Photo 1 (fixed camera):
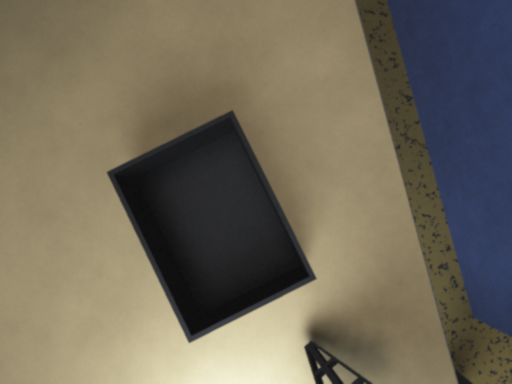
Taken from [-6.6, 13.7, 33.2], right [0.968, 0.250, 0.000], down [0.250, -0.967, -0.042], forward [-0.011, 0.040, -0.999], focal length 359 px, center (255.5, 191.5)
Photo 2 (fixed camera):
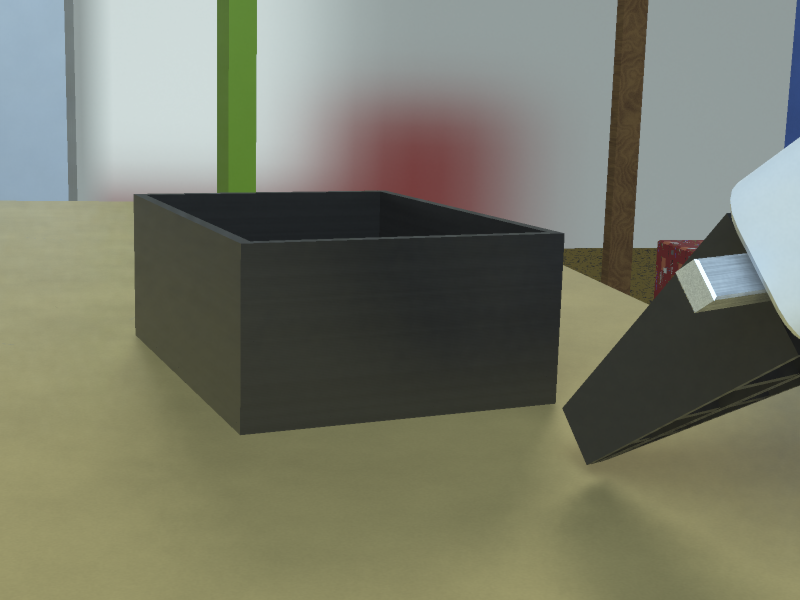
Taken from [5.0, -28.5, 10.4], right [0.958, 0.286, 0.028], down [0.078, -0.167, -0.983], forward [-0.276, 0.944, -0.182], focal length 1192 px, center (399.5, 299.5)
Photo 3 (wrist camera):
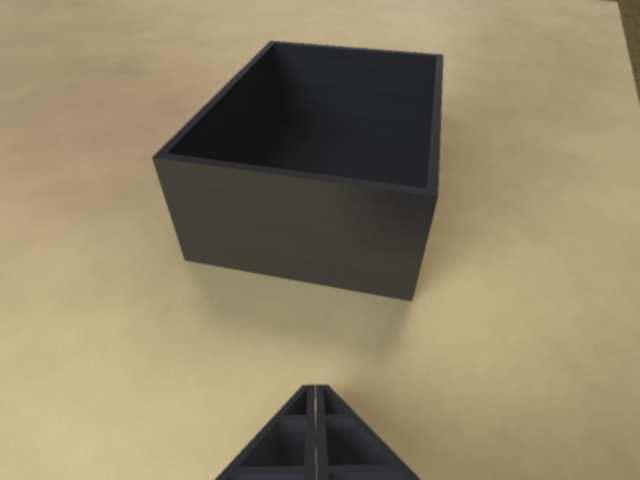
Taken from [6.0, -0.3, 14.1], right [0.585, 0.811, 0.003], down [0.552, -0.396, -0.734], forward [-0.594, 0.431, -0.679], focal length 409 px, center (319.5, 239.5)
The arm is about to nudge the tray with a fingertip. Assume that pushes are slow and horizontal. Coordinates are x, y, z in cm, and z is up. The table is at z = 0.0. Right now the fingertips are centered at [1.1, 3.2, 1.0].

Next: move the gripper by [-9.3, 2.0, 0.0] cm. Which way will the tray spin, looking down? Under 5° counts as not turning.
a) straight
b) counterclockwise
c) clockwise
c

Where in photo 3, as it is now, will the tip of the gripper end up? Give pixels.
[237, 231]

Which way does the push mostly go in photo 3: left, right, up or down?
up

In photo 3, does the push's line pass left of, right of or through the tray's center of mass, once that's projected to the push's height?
Left of it

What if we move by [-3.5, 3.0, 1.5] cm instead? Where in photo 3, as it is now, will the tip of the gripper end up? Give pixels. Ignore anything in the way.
[325, 273]
